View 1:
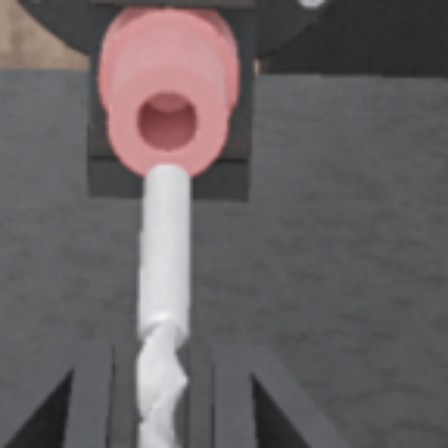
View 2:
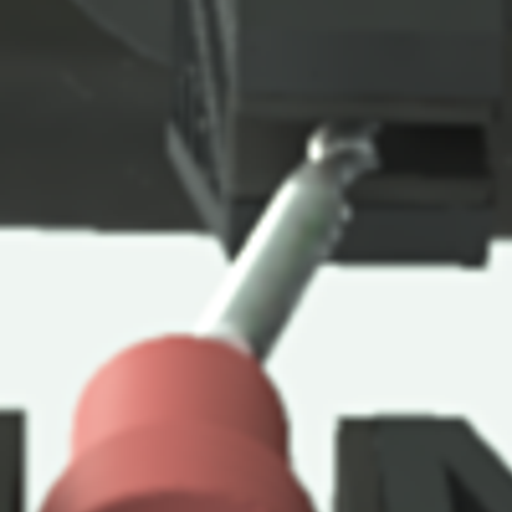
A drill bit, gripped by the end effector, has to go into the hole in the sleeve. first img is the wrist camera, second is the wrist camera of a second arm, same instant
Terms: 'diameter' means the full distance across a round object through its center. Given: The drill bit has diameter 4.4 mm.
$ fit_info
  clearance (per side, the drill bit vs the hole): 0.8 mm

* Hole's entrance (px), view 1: (167, 123)
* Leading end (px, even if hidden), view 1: (167, 182)
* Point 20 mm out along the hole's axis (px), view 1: (165, 186)
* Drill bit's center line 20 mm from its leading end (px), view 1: (164, 297)
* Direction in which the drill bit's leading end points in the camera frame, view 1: [0.00, -0.59, 0.81]
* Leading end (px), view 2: (224, 362)
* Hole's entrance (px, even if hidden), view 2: (181, 437)
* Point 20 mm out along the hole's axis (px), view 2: (183, 305)
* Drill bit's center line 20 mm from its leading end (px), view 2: (291, 246)
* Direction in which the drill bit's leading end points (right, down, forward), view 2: [-0.21, 0.40, -0.89]
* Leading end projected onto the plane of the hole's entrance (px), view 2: (224, 440)
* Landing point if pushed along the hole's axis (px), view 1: (168, 146)
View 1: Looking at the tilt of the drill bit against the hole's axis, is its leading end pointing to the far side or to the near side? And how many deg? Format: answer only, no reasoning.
Near side, 12°
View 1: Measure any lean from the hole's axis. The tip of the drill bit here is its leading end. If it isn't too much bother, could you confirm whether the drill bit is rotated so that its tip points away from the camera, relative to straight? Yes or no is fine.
No
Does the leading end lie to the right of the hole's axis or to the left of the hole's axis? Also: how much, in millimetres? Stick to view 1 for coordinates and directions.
Right, 0.1 mm
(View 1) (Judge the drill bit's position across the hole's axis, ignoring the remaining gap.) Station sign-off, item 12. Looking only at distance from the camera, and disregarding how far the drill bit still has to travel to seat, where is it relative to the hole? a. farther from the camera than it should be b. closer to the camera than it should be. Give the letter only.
a
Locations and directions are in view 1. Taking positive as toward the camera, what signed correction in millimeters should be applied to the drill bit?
+2.3 mm
